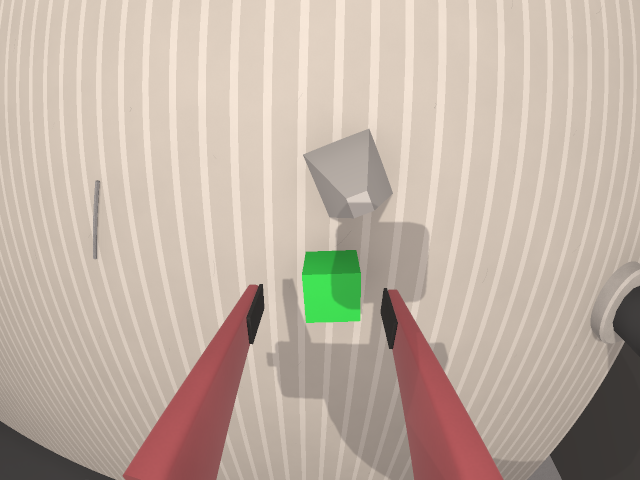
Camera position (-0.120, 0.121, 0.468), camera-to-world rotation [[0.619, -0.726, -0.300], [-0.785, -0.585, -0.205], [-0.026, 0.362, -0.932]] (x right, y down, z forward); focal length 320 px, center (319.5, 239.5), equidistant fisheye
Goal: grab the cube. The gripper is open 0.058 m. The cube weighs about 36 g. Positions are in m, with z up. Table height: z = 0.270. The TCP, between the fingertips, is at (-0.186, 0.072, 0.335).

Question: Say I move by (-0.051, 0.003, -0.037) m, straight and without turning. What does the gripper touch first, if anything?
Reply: The cube

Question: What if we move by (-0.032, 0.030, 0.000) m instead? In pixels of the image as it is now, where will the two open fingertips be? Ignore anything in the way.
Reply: (186, 302) and (294, 310)

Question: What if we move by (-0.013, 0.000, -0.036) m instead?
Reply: (262, 279) and (358, 282)
